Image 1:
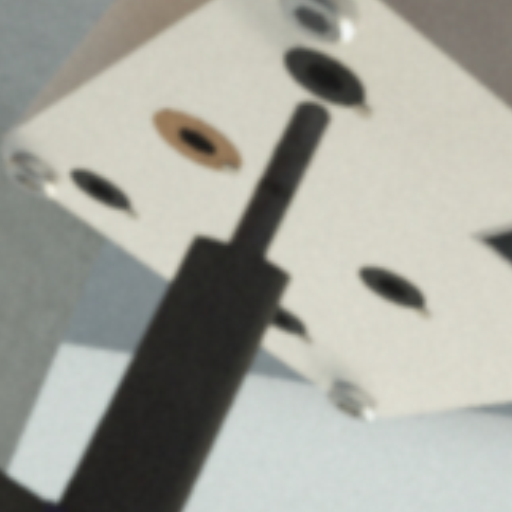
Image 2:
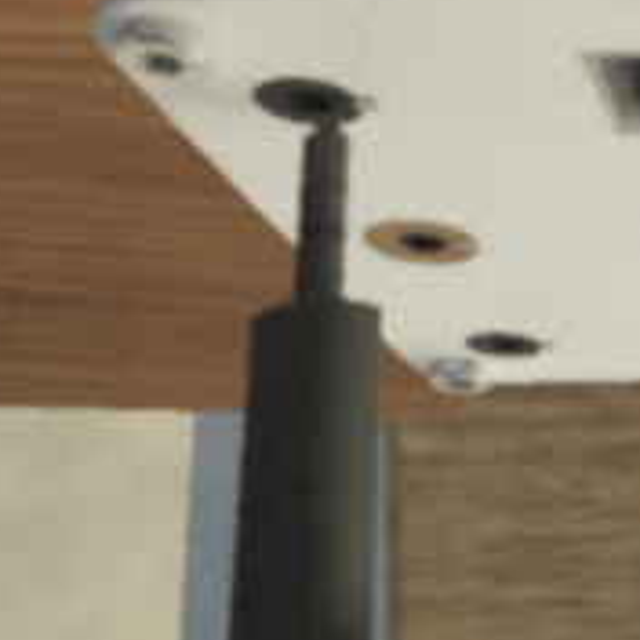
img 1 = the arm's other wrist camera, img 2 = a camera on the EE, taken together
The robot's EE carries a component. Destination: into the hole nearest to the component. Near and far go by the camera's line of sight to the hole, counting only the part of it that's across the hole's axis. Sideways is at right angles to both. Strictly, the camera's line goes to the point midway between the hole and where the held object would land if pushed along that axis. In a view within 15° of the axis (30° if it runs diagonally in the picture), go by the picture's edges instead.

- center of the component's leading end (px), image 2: [326, 132]
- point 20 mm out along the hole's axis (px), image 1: [198, 277]
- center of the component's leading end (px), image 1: [316, 106]
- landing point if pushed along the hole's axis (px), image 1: [326, 90]
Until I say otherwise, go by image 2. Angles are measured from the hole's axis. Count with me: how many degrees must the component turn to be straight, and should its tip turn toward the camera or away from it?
3 degrees, away from the camera.
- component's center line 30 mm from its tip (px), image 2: [305, 557]
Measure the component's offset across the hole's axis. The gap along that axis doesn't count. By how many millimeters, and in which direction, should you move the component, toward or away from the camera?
1 mm toward the camera
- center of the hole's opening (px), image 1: [324, 77]
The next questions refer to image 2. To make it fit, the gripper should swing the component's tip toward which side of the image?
Right
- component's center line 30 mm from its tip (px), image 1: [145, 457]
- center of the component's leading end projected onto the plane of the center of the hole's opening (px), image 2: [332, 111]
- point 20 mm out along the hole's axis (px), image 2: [235, 363]
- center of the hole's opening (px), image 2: [308, 102]
